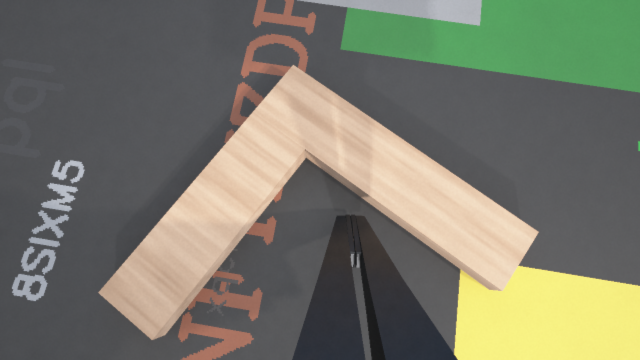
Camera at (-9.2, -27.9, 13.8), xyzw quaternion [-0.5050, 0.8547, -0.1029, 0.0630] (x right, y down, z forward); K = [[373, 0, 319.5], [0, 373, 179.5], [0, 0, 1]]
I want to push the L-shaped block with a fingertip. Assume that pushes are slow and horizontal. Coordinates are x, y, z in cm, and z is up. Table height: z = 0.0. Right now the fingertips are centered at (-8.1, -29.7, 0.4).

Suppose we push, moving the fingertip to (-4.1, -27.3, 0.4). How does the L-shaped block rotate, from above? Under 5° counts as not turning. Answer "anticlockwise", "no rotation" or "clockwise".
no rotation
